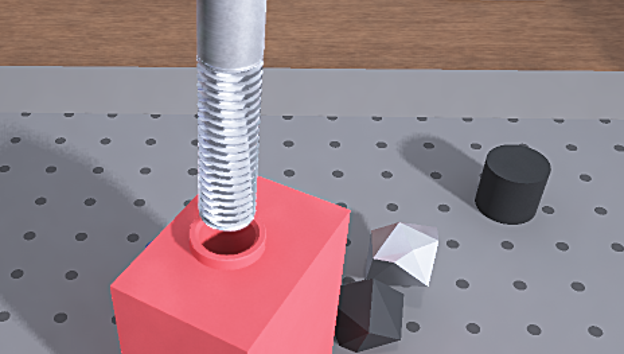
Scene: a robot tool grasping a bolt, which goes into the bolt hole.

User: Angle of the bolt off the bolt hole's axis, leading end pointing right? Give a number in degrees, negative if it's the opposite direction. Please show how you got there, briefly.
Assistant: Leading end at (226, 213)
50 mm back along its center line: (229, 89)
If it were straight, that would be at (224, 90)
The difference has a component of 4.7 px right
At about 3.32 px/mm, that's 4.7 / 3.32 = 1.4 mm
Its top leans asin(1.4 / 50) = 2° that way, so its leading end points left
So: -2
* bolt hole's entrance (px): (227, 232)
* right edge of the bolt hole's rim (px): (256, 231)
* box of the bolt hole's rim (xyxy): [198, 212, 255, 252]
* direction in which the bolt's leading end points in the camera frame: [-0.01, 0.73, 0.68]
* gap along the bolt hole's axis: 8.8 mm
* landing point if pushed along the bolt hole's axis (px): (227, 231)
